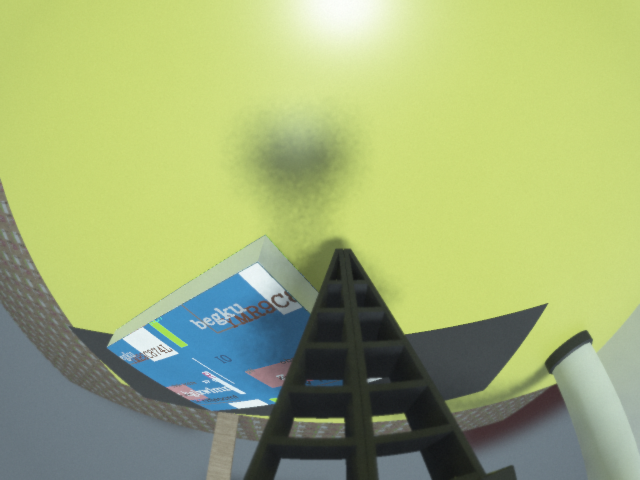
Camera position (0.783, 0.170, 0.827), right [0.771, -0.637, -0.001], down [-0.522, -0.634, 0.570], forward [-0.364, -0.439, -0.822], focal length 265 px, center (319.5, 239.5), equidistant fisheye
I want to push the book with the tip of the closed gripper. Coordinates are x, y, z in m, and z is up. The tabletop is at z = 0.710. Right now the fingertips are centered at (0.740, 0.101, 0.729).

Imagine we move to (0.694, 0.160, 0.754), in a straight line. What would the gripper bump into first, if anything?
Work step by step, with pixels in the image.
Path of the gripper's tip: (342, 261) to (168, 266)
Height above the table: 0.019 m to 0.044 m
Nothing is in the way.
Answer: Nothing

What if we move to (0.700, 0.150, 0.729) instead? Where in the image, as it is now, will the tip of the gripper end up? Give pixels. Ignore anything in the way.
(211, 240)

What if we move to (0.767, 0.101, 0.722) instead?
(385, 224)

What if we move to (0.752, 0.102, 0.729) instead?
(361, 247)
